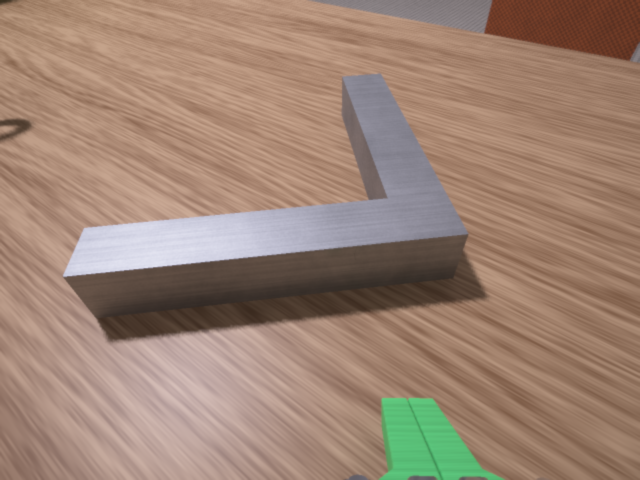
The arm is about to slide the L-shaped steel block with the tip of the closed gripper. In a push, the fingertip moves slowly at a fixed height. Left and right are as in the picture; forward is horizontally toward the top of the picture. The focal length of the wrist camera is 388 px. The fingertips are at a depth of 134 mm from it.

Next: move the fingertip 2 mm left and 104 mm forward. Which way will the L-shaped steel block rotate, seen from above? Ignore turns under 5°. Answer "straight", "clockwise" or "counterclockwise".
counterclockwise
